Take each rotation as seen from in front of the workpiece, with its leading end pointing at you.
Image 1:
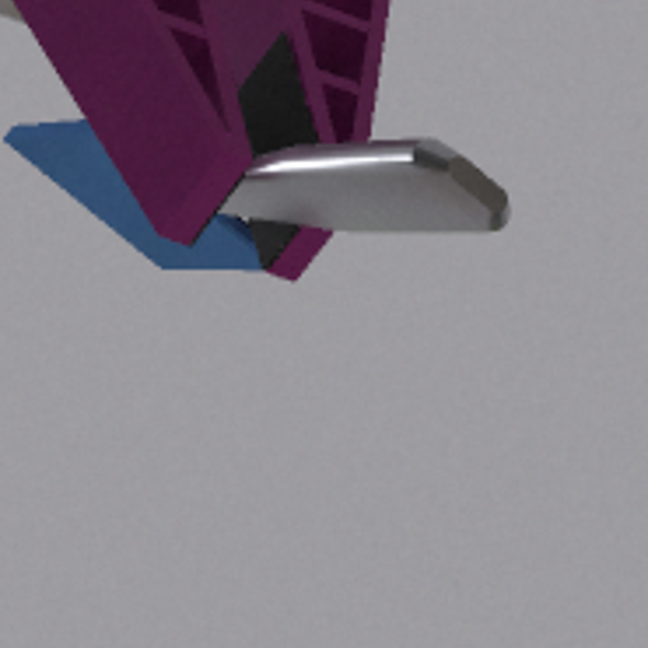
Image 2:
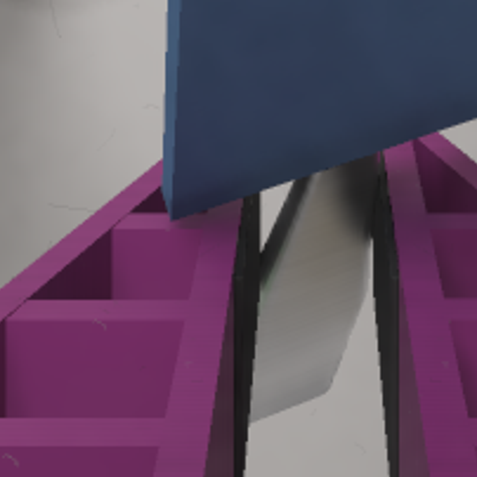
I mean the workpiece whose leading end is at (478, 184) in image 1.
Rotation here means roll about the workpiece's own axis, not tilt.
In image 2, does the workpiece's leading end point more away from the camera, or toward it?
away

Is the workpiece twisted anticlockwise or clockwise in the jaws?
clockwise

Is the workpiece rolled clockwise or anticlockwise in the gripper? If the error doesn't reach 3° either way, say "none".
clockwise
